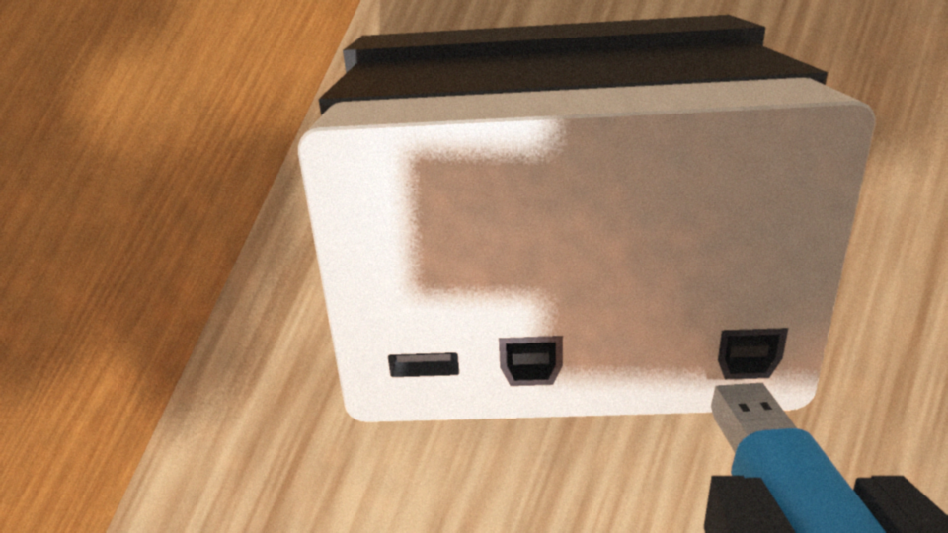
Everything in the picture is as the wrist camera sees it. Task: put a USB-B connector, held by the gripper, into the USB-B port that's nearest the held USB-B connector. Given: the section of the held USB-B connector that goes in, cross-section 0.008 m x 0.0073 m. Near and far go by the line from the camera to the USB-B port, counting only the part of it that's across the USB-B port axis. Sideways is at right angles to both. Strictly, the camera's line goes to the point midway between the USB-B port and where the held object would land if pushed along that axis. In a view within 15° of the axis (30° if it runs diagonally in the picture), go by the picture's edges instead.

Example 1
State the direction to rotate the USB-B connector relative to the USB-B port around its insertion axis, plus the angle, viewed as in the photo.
counterclockwise, 3°

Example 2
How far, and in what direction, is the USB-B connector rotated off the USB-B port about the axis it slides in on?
3 degrees clockwise

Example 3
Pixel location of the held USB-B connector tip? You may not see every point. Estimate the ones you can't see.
(734, 400)

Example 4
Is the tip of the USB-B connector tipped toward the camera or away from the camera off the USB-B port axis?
toward

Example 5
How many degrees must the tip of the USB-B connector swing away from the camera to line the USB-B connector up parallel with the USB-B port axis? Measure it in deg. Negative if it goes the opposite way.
+6

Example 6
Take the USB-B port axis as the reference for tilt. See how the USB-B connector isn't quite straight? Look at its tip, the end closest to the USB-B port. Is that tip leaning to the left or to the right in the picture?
Left

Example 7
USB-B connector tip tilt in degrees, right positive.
-4

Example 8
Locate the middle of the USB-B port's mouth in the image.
(750, 354)

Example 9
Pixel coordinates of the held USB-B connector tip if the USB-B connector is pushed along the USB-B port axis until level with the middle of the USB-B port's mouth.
(719, 372)

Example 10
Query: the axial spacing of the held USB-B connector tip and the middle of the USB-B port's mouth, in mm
8 mm

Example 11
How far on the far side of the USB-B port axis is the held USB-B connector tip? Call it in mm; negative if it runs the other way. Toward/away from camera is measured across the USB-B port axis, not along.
+1

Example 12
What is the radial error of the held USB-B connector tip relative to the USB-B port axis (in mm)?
6 mm
